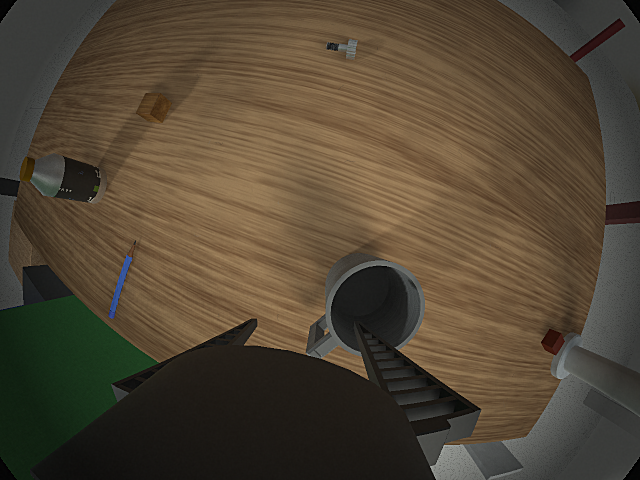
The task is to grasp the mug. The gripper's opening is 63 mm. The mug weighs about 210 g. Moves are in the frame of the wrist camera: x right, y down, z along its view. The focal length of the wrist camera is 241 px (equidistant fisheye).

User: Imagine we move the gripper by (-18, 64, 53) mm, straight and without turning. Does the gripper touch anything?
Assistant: Yes.
